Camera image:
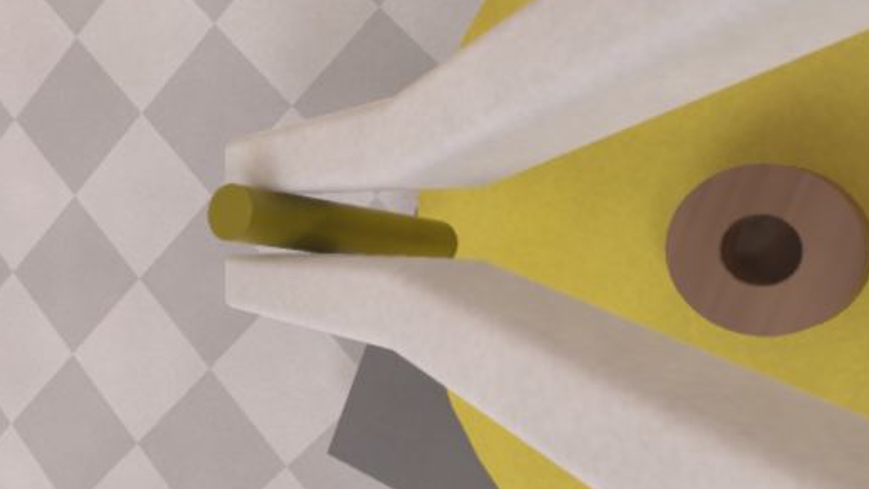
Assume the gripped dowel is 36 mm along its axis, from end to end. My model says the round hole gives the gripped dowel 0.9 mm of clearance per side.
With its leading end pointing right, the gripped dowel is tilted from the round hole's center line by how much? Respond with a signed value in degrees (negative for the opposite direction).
+11
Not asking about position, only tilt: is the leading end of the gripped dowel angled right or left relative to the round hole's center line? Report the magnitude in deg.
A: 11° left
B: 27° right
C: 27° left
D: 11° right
D
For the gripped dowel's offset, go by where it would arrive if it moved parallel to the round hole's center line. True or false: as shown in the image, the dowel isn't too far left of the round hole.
False
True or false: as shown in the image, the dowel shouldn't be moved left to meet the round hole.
True
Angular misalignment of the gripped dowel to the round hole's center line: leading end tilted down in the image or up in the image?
down
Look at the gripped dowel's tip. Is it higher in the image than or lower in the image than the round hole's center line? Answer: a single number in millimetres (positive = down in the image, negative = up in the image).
-0.3
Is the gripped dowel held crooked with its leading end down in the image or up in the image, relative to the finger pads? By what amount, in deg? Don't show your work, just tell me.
6° down
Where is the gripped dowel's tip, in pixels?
(435, 244)
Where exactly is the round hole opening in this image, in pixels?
(760, 250)
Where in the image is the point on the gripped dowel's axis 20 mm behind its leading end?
(329, 227)
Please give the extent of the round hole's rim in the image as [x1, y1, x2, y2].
[720, 214, 802, 285]
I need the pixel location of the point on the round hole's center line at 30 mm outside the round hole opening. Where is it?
(697, 255)
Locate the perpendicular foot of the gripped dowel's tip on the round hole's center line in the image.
(746, 251)
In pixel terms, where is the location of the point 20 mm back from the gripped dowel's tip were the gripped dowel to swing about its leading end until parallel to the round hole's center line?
(362, 247)
